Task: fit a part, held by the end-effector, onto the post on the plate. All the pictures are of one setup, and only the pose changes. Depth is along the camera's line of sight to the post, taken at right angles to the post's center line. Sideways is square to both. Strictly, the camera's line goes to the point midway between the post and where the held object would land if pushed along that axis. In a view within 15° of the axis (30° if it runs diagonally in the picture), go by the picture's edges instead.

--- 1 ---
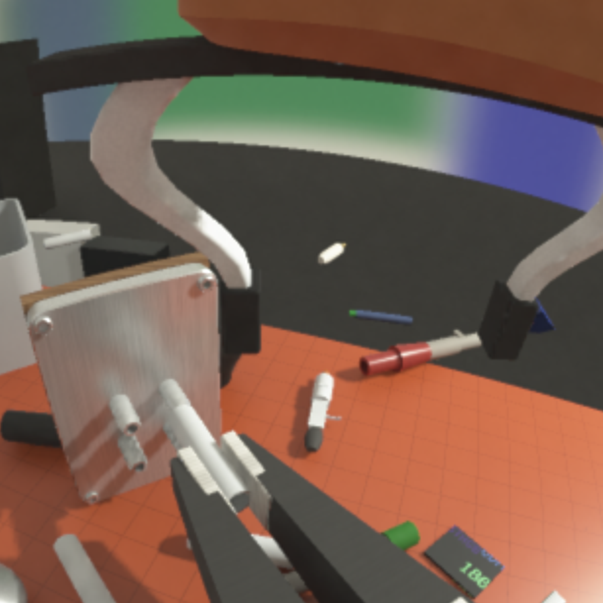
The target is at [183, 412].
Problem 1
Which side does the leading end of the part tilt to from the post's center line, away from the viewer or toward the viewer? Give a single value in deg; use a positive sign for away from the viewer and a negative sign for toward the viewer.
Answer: 0
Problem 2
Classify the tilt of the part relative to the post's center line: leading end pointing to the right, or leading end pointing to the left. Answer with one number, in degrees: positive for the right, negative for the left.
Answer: 0
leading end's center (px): [180, 416]
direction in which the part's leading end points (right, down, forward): [-0.48, -0.59, 0.65]

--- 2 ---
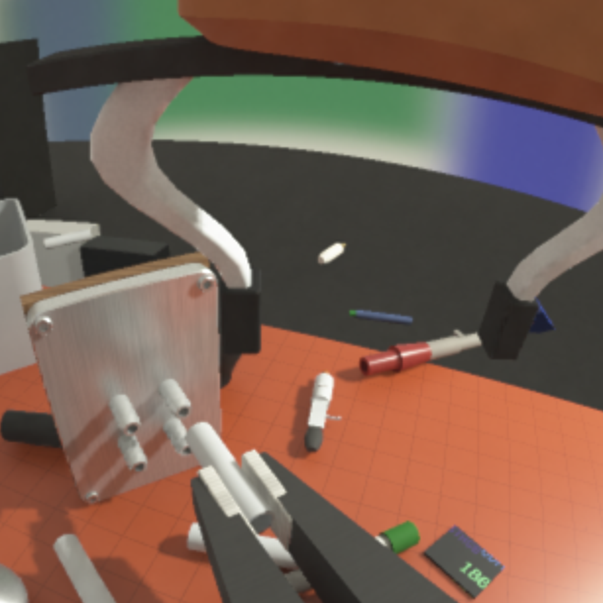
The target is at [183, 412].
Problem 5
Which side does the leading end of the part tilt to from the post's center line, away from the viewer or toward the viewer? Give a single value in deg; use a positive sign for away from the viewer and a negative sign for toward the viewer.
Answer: +1
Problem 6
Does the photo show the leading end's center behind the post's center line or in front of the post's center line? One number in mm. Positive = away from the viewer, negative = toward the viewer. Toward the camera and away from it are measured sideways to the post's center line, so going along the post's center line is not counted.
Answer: +3.1
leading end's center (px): [198, 434]
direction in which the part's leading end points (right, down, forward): [-0.48, -0.57, 0.67]

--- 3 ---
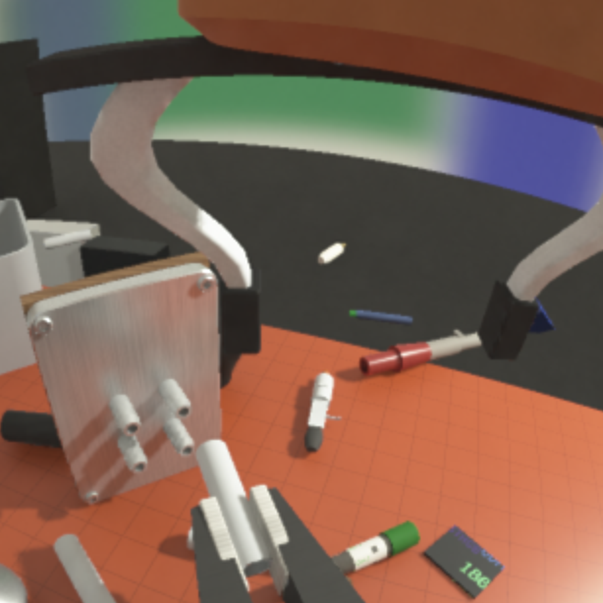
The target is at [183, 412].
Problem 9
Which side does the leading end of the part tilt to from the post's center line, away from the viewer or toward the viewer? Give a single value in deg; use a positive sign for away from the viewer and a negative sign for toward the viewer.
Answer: -3
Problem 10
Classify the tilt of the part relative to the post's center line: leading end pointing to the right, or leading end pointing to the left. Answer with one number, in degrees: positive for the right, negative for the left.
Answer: +11
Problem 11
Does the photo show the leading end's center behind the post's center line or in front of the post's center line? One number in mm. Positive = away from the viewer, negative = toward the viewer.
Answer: -1.6
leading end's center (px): [210, 450]
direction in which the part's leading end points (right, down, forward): [-0.33, -0.71, 0.62]

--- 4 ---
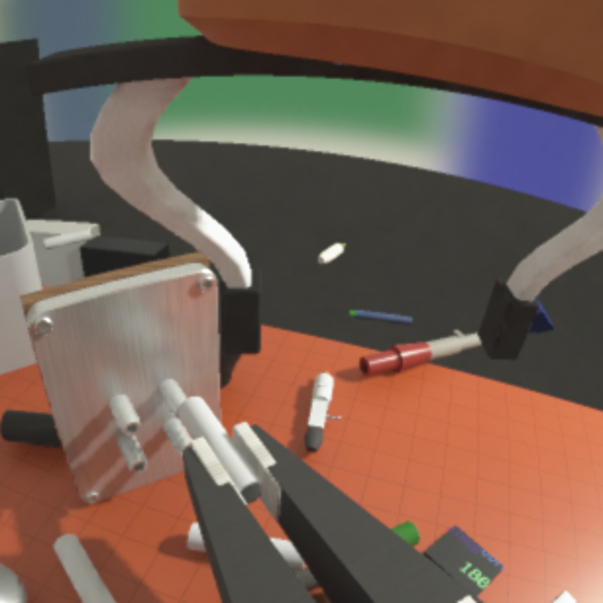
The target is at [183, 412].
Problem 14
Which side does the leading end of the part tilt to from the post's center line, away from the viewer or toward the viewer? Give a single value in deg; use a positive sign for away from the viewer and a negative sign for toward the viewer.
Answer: 0
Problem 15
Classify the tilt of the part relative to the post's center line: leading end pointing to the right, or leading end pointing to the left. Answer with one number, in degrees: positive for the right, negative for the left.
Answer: 0
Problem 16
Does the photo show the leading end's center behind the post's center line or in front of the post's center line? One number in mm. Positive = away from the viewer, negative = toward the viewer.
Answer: -1.1
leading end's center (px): [190, 408]
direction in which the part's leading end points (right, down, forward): [-0.48, -0.59, 0.65]

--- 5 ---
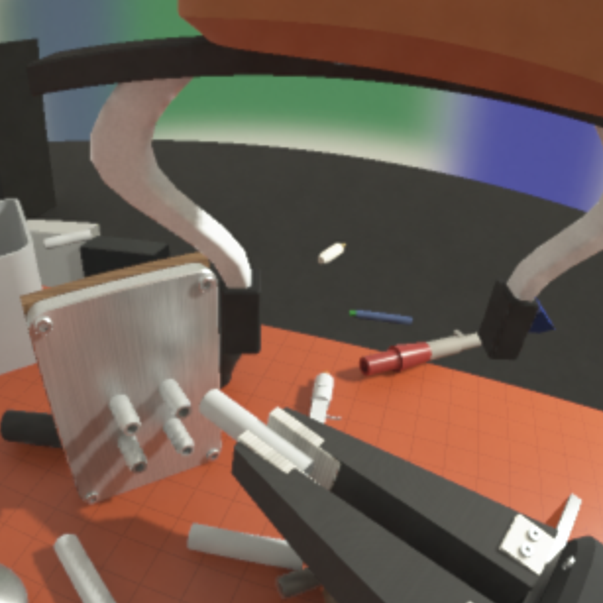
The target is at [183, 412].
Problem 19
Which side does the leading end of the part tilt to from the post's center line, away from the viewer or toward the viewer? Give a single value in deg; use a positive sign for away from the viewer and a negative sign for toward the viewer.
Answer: -14
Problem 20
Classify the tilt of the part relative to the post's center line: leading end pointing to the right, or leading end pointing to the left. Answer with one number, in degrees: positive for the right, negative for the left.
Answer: -15
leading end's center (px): [208, 401]
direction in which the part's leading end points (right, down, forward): [-0.74, -0.54, 0.41]
